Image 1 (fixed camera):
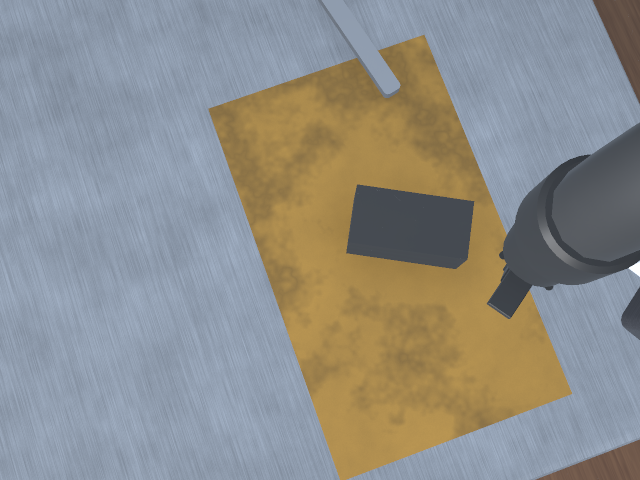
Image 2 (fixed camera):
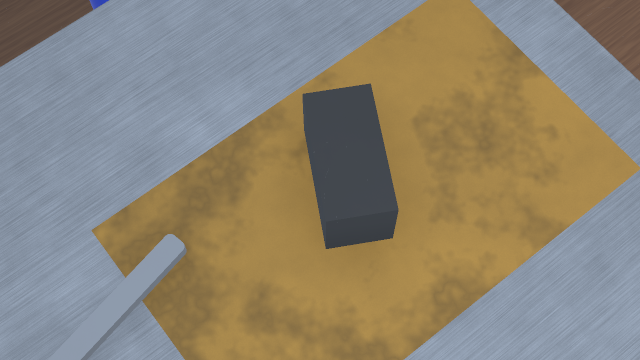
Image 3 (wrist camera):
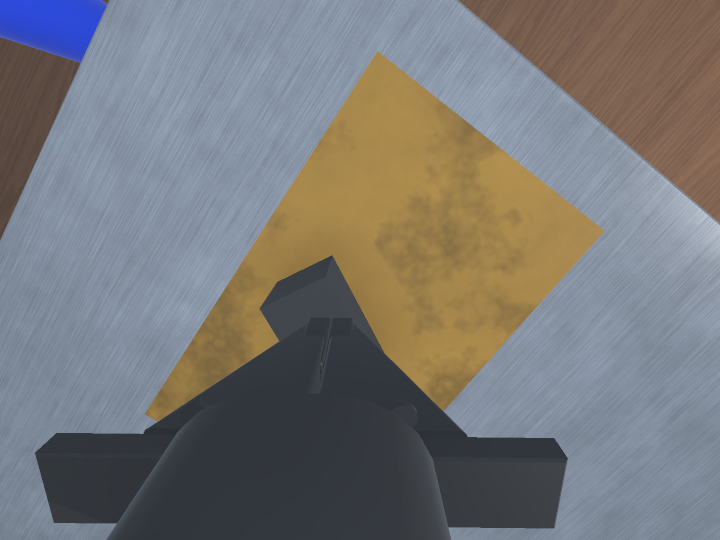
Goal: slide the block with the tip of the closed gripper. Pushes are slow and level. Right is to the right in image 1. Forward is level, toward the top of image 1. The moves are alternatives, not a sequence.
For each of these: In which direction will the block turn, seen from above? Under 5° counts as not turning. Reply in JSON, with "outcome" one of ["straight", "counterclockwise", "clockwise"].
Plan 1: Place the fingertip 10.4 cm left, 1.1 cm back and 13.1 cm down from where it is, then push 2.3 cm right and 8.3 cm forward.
{"outcome": "clockwise"}
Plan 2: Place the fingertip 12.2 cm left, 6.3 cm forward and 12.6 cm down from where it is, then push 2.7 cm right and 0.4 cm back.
{"outcome": "straight"}
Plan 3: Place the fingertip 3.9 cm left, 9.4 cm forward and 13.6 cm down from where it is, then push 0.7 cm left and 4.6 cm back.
{"outcome": "clockwise"}
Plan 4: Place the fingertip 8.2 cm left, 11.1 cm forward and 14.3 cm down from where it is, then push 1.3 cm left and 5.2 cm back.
{"outcome": "counterclockwise"}
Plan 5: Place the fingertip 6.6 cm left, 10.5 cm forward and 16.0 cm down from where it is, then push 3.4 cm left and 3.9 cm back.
{"outcome": "counterclockwise"}
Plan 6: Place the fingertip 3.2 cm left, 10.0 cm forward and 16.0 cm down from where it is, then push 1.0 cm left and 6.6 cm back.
{"outcome": "clockwise"}
